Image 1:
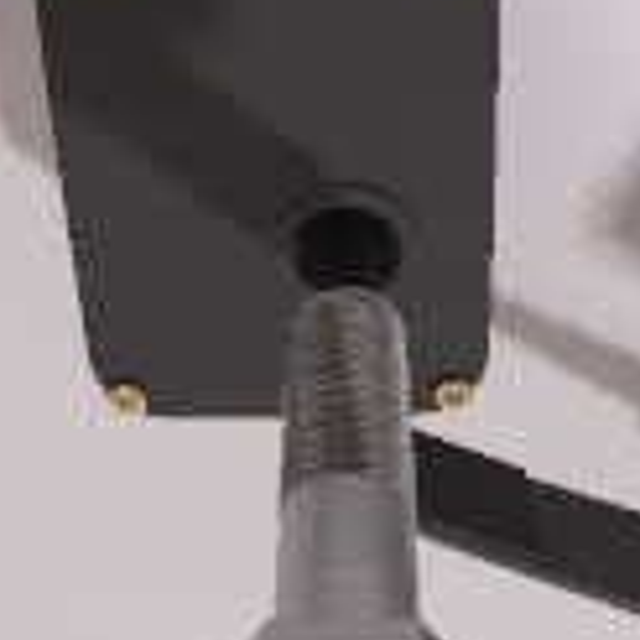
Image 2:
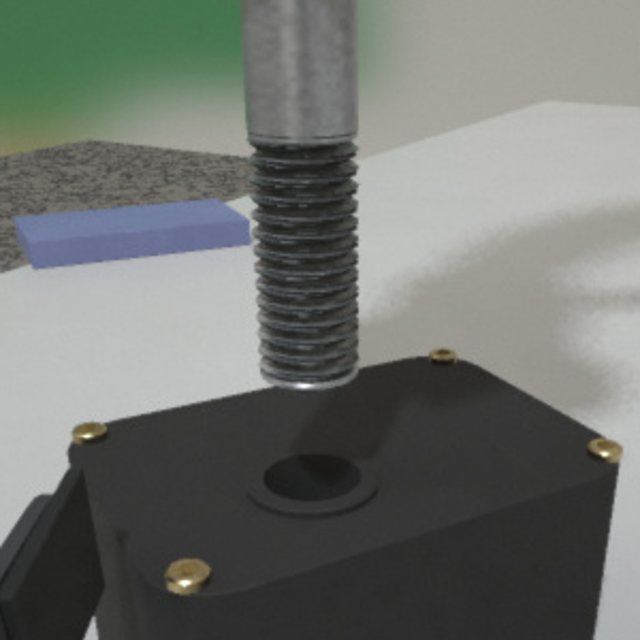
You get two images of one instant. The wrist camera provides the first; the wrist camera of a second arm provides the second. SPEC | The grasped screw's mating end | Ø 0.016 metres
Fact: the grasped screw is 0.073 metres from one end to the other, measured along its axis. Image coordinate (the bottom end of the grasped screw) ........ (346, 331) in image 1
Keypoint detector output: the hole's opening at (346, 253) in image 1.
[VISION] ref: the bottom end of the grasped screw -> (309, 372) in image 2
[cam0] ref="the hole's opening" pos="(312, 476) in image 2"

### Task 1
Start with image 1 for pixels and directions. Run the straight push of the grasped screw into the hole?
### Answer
Yes. It's lined up and straight, so guide it straight in.
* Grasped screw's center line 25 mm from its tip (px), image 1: (346, 458)
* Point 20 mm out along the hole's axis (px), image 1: (346, 338)
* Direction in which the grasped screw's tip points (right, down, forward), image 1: [0.00, -0.47, 0.88]
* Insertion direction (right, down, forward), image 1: [0.00, -0.47, 0.88]
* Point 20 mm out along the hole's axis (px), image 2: (309, 364)
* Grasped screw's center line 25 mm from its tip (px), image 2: (305, 212)
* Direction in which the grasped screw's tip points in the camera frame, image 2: [-0.01, 0.89, 0.46]
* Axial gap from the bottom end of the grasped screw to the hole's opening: 1.86 cm
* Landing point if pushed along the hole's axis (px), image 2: (312, 476)
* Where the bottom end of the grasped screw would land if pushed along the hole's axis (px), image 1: (346, 253)
